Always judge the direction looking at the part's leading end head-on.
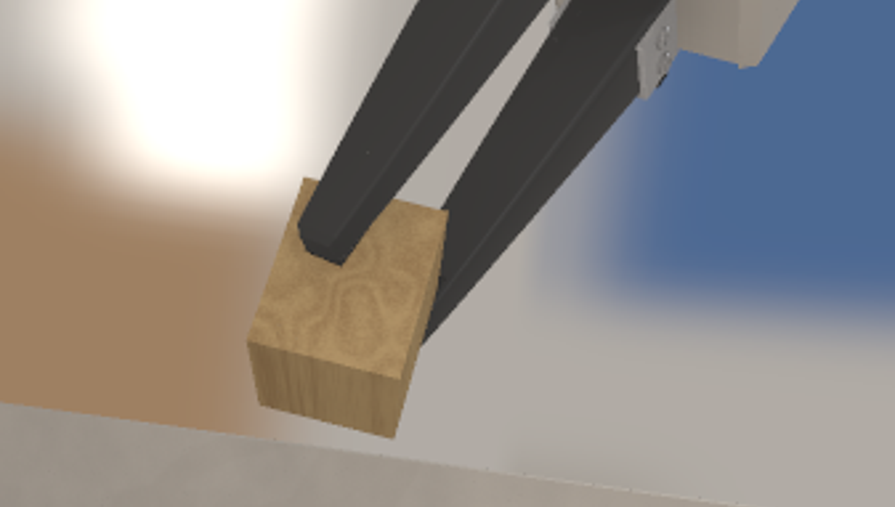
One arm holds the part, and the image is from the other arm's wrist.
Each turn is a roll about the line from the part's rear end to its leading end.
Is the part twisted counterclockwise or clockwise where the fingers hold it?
Clockwise
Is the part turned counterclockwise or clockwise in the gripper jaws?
Clockwise
